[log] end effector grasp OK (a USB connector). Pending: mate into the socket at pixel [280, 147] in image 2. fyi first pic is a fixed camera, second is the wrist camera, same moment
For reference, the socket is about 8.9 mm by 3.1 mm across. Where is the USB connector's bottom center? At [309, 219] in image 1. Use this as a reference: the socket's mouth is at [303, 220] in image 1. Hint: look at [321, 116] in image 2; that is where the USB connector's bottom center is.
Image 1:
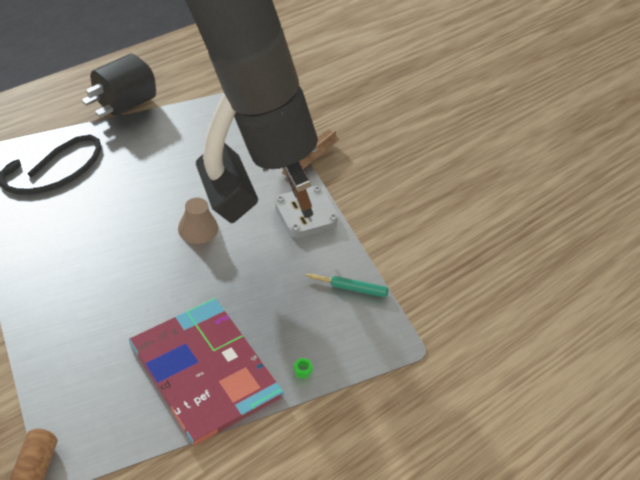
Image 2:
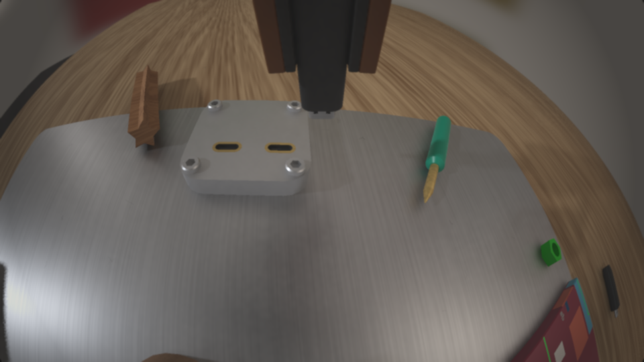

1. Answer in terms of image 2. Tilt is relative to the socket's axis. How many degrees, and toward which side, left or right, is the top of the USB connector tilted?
8.3 degrees, left
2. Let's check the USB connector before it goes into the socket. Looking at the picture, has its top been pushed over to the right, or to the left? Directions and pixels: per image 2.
Left
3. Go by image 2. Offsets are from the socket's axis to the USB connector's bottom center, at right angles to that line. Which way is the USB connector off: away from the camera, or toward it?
away
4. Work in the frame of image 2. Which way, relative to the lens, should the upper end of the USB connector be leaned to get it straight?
Away from the lens
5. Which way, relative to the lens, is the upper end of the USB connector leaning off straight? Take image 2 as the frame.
Toward the lens
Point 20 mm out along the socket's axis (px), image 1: [304, 204]
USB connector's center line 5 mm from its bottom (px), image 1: [308, 214]
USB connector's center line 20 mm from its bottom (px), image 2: [321, 67]
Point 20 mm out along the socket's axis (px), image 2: [282, 99]
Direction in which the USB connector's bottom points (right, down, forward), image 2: [0.00, 0.38, 0.93]
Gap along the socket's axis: 15.0 mm
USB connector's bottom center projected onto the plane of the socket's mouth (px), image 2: [315, 149]
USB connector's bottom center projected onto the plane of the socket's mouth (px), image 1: [308, 231]
